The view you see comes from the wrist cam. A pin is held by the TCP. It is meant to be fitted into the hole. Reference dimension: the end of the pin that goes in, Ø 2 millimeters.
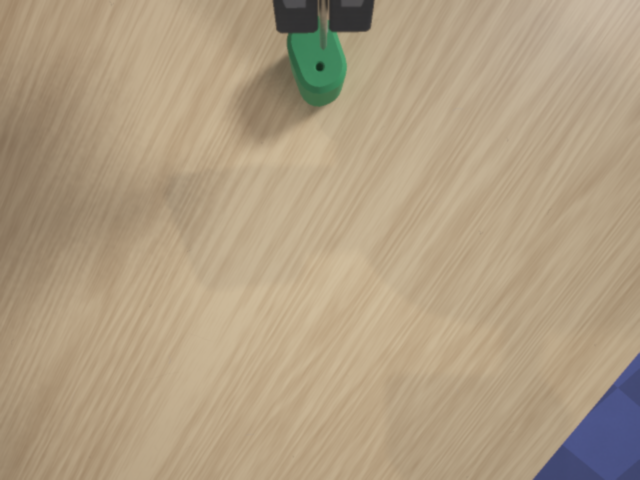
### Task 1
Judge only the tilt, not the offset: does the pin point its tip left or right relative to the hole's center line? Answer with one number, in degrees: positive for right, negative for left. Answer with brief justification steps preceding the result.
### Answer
Tip at (323, 49)
20 mm back along its center line: (323, 11)
If it were straight, that would be at (325, 11)
The difference has a component of 2.4 px left
At about 4.45 px/mm, that's 2.4 / 4.45 = 0.5 mm
Its rear end leans asin(0.5 / 20) = 1° that way, so its tip points right
So: +1
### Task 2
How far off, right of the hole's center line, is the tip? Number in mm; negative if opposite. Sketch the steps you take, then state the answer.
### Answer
Tip at (323, 49), hole at (319, 66)
Gap along the axis ≈ 8.1 mm
Pushed straight in, it lands at (322, 60)
Its miss has a component of 2.8 px right
Scale that way ≈ 3.17 px/mm
Offset = 2.8 / 3.17 = 0.9 mm
So: +0.9
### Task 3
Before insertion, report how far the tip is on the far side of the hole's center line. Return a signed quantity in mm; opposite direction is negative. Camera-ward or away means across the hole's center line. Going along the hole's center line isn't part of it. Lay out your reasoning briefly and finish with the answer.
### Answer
Tip at (323, 49), hole at (319, 66)
Gap along the axis ≈ 8.1 mm
Pushed straight in, it lands at (322, 60)
Its miss has a component of 6.0 px away from the camera
Scale that way ≈ 3.42 px/mm
Offset = 6.0 / 3.42 = 1.8 mm
So: +1.8
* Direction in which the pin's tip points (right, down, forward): [0.03, -0.16, 0.99]
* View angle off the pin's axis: 22°
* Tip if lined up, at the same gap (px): (319, 56)
